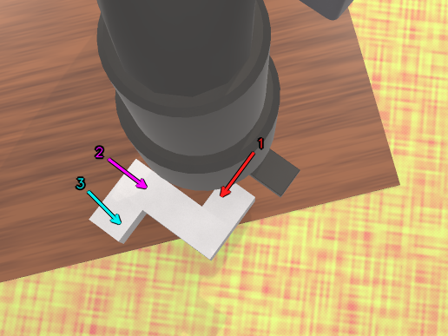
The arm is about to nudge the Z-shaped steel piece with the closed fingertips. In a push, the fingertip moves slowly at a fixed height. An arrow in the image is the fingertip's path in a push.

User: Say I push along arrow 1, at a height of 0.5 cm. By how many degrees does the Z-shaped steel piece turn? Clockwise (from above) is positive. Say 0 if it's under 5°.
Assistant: 8
